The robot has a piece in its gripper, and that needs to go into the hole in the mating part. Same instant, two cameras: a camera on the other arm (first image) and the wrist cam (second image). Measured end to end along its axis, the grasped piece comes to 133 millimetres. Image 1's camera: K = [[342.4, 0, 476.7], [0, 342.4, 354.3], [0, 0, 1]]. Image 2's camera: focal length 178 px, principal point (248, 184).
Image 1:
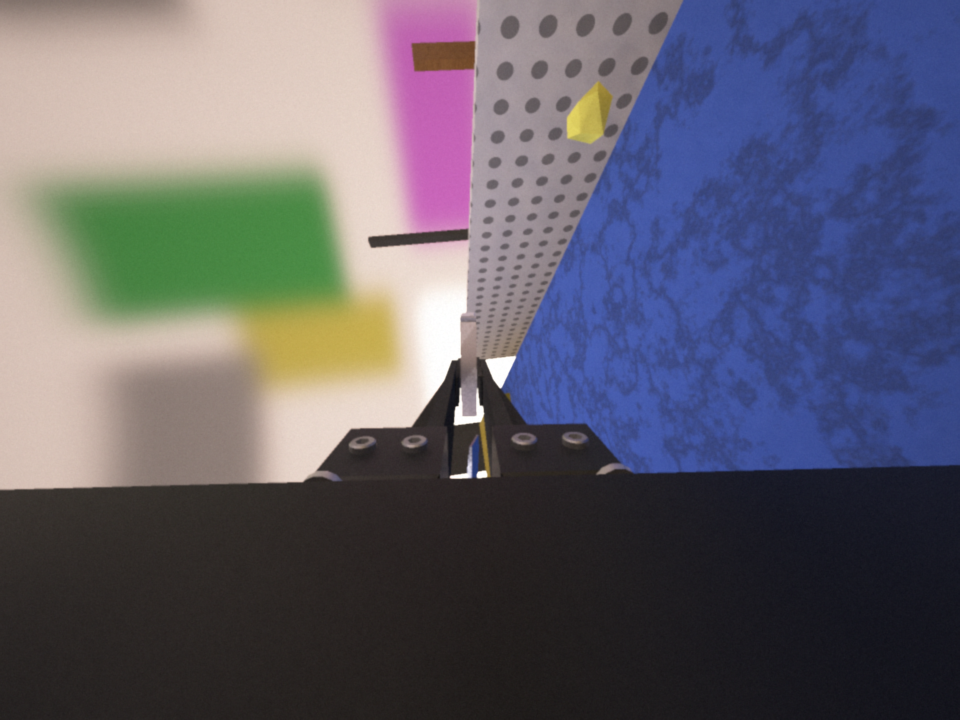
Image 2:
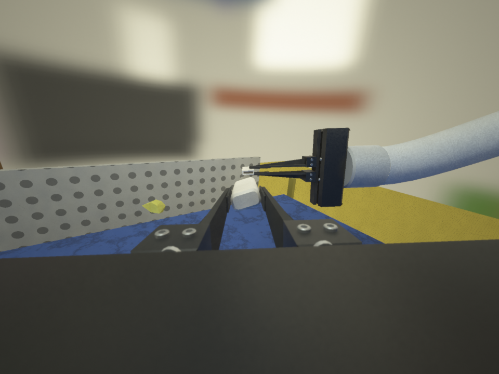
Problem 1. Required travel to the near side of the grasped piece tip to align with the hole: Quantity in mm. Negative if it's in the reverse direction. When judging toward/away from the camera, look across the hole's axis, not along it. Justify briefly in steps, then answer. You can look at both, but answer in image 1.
Tip at (474, 440), hole at (469, 409)
Gap along the axis ≈ 18.5 mm
Pushed straight in, it lands at (473, 405)
Its miss has a component of 3.8 px to the far side
Scale that way ≈ 0.73 px/mm
Offset = 3.8 / 0.73 = 5.2 mm
=> 5.2
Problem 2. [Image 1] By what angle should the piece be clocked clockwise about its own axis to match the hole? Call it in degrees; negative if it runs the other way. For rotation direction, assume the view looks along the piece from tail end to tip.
16
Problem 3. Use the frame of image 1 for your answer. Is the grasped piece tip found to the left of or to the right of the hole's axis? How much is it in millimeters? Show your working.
Tip at (474, 440), hole at (469, 409)
Gap along the axis ≈ 18.5 mm
Pushed straight in, it lands at (473, 405)
Its miss has a component of 4.5 px right
Scale that way ≈ 2.07 px/mm
Offset = 4.5 / 2.07 = 2.2 mm
=> 2.2 mm right
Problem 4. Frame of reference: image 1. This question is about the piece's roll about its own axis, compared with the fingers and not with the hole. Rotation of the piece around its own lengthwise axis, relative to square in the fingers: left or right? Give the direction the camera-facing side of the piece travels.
left
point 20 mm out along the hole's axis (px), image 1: (469, 447)
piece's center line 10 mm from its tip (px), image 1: (473, 458)
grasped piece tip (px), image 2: (245, 176)
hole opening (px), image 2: (248, 172)
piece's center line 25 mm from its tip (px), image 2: (245, 178)
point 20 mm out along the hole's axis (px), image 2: (248, 174)
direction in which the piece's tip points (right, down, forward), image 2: [-0.02, -0.19, 0.98]
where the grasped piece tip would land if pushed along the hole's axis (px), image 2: (245, 174)
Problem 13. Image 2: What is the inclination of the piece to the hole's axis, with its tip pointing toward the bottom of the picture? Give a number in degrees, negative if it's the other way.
3
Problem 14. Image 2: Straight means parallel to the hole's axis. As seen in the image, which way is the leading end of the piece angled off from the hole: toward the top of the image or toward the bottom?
bottom
